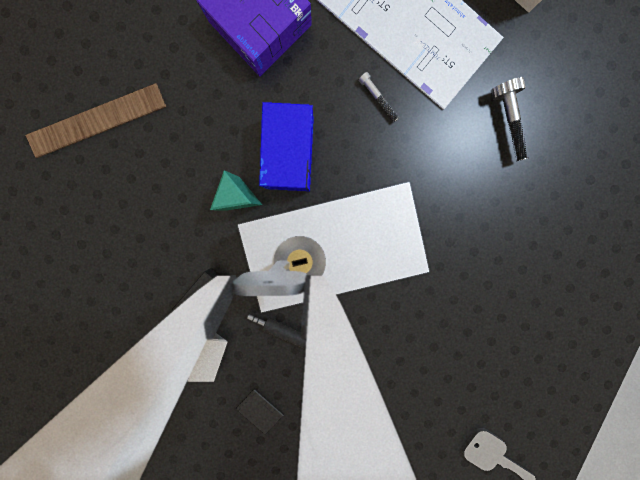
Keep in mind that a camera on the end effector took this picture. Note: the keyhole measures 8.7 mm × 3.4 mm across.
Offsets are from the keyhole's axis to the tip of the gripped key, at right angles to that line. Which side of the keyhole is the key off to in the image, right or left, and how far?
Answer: Left, 8 mm

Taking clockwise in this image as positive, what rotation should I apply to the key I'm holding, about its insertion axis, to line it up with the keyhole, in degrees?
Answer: -13.9°

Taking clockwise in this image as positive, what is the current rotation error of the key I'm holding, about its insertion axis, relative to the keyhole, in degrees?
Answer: +13.9°

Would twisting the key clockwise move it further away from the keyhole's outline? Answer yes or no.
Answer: Yes
